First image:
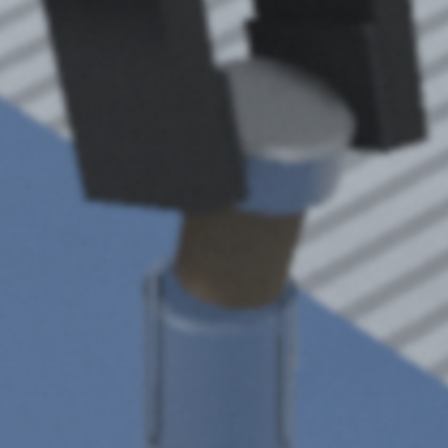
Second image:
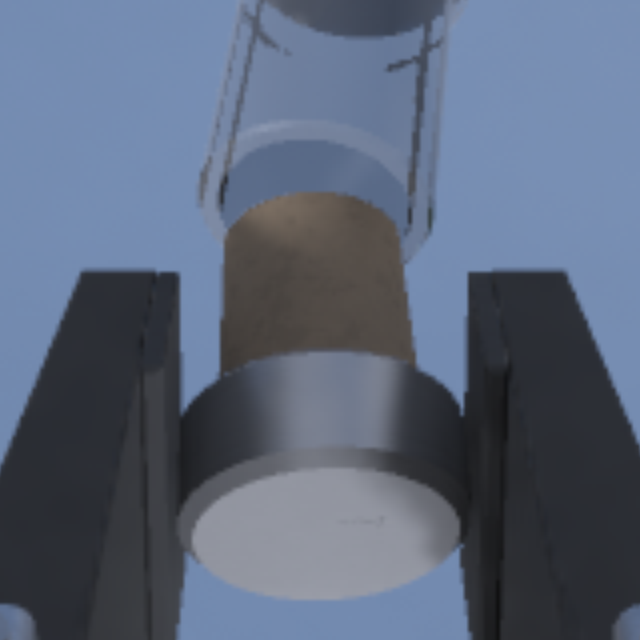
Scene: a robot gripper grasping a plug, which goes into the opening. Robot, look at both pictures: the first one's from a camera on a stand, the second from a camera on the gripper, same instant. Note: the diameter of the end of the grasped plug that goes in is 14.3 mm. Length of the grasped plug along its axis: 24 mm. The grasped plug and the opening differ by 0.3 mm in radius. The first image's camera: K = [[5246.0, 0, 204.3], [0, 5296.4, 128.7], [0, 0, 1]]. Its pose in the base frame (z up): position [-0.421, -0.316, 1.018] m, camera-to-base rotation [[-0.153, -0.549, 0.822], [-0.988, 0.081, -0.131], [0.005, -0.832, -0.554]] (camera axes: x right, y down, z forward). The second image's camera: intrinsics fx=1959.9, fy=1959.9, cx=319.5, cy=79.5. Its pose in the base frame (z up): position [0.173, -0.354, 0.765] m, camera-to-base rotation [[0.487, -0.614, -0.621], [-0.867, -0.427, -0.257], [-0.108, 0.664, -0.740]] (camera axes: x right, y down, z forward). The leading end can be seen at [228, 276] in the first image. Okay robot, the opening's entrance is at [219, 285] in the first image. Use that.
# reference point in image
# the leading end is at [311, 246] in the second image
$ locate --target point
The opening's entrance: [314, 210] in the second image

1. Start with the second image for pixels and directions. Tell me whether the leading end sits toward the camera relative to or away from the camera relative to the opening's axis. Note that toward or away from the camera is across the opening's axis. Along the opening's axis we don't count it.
Away

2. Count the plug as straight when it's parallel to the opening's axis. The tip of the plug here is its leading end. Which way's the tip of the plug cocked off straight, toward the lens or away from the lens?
Toward

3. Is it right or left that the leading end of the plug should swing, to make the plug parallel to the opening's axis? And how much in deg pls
9.3 degrees right

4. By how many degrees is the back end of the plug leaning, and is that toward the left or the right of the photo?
9.3°, toward the right.

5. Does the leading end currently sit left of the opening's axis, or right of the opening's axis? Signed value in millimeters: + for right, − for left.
0.2
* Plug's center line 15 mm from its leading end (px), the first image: [254, 170]
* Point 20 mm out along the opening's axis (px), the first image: [221, 142]
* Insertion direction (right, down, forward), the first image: [-0.01, 0.83, 0.55]
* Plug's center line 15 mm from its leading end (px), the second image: [320, 417]
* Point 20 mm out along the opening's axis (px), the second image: [282, 418]
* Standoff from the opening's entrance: 2.3 mm
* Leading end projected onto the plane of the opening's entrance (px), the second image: [315, 225]
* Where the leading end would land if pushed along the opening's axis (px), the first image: [228, 292]
